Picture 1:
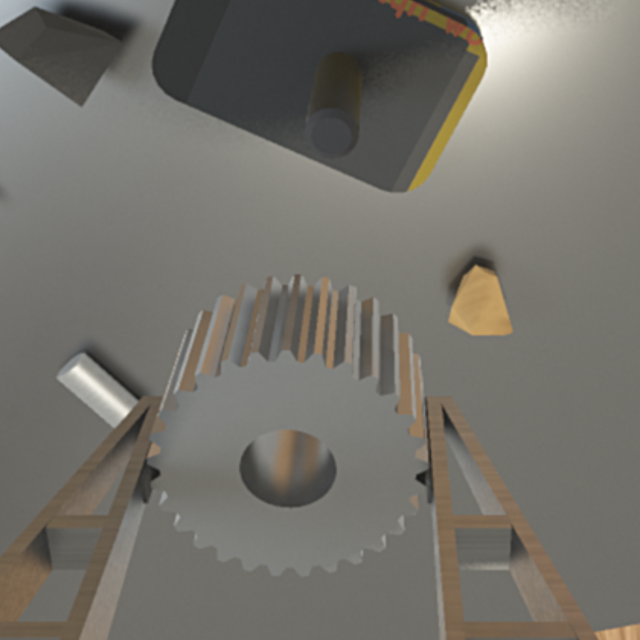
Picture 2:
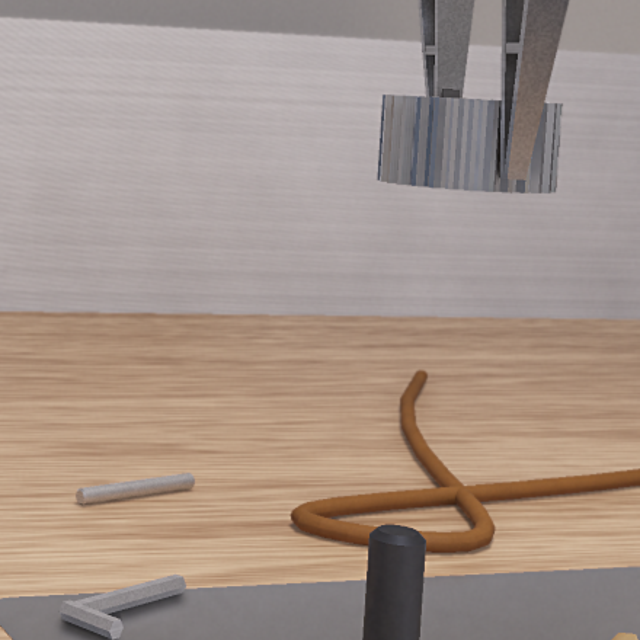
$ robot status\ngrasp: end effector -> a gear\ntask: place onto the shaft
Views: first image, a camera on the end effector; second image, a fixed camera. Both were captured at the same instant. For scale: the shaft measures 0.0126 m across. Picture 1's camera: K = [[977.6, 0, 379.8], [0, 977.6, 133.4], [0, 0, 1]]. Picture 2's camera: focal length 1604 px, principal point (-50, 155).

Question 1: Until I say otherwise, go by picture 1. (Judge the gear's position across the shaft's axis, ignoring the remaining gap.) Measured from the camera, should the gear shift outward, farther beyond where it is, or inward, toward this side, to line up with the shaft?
Inward

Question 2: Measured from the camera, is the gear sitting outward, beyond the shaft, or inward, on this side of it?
Outward
